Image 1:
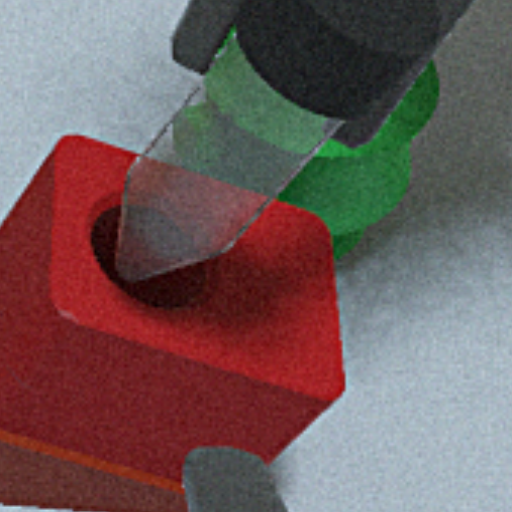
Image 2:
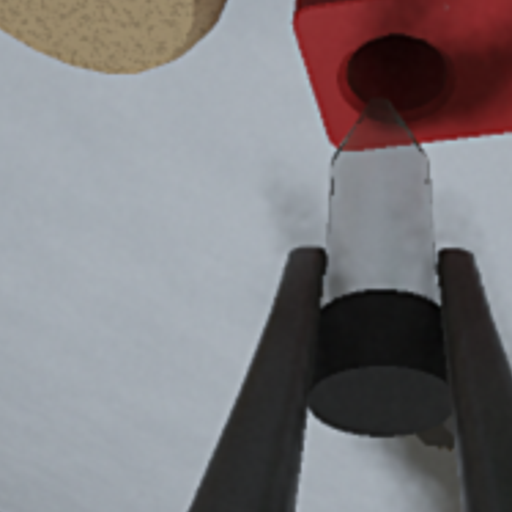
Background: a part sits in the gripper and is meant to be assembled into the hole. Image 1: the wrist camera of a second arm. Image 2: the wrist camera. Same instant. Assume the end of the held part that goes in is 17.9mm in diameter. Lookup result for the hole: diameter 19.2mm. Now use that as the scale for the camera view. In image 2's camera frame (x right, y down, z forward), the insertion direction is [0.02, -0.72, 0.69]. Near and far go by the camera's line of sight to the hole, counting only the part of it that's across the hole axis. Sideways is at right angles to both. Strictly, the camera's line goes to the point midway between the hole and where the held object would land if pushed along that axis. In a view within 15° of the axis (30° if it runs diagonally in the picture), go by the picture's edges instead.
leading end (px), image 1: (127, 269)
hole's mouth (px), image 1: (153, 249)
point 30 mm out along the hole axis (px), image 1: (254, 123)
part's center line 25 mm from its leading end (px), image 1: (213, 167)
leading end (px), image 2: (379, 105)
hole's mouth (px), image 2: (396, 80)
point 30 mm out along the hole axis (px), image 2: (397, 203)
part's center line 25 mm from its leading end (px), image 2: (380, 206)
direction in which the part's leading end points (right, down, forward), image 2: [0.01, -0.72, 0.69]
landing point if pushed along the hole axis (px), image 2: (379, 105)
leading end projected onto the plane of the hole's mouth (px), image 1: (127, 269)

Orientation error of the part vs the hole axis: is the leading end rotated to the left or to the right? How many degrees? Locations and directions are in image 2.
1° left

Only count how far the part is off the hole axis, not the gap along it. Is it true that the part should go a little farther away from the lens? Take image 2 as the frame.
No
